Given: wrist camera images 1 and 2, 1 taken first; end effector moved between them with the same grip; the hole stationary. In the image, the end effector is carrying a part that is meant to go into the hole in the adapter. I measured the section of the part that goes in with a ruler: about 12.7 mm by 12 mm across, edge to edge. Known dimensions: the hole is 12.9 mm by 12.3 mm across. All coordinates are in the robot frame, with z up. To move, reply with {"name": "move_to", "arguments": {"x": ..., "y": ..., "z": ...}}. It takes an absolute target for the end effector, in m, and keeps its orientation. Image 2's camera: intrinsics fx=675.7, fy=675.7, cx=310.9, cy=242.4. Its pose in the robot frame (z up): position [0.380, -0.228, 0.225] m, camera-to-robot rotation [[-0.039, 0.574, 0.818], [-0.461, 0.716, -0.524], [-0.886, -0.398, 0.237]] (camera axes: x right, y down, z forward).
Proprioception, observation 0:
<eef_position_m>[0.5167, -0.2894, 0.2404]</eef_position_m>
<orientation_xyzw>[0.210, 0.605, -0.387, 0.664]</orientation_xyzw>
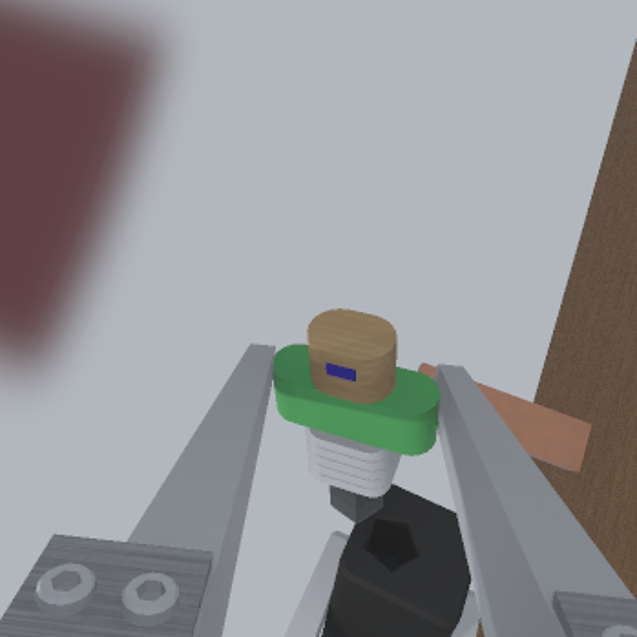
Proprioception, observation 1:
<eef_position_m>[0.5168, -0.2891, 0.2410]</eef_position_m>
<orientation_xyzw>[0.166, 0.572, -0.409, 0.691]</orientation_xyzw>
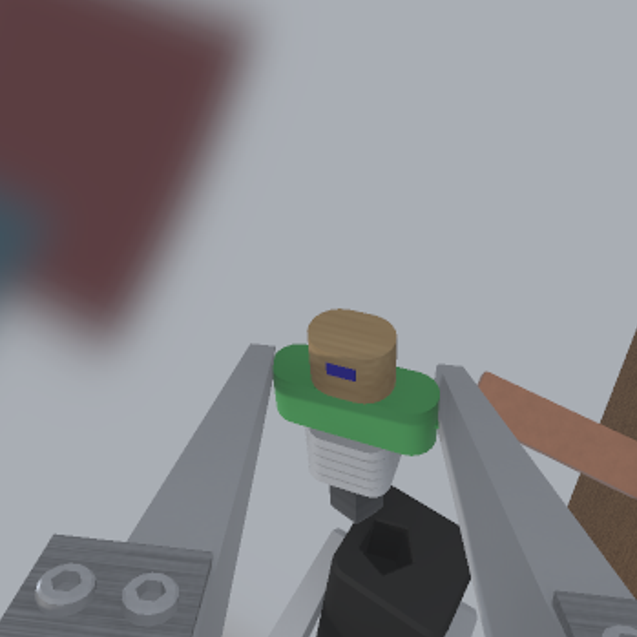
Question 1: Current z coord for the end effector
0.2410
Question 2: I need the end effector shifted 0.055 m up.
{"name": "move_to", "arguments": {"x": 0.5168, "y": -0.2891, "z": 0.2960}}
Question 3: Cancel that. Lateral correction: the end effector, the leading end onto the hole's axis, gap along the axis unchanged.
{"name": "move_to", "arguments": {"x": 0.5148, "y": -0.2841, "z": 0.2306}}
